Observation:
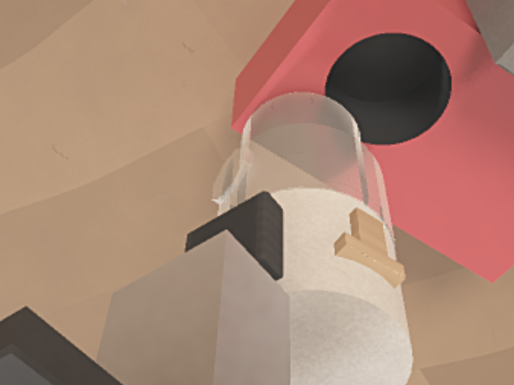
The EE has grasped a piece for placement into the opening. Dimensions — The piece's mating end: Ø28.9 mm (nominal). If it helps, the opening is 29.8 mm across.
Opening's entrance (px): (387, 91)
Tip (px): (300, 141)
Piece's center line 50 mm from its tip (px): (305, 279)
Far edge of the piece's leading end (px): (308, 186)
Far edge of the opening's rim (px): (392, 144)
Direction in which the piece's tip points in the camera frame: [0.00, -0.60, 0.80]
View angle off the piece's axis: 32°
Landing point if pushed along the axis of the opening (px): (300, 141)
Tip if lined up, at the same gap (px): (387, 92)

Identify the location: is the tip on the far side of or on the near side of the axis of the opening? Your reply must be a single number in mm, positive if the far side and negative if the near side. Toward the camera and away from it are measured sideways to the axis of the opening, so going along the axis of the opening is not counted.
10.5

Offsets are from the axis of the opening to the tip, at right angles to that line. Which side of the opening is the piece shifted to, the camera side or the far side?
The far side, 10.5 mm.

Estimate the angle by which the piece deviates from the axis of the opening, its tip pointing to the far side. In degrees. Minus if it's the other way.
0
